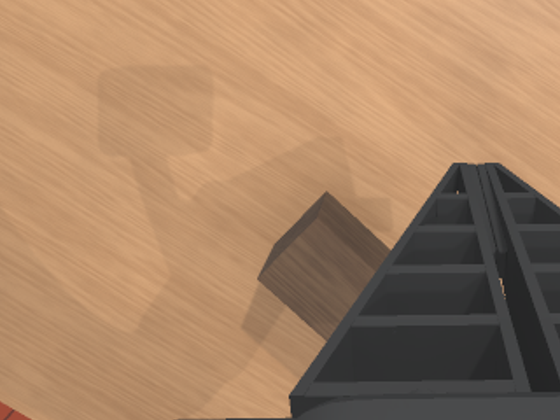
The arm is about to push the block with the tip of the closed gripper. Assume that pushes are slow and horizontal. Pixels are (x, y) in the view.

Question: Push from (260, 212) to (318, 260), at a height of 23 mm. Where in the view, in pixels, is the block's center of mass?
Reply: (341, 275)

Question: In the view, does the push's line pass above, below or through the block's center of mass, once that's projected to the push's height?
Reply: Through it

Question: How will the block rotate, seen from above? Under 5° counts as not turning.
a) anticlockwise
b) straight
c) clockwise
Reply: b
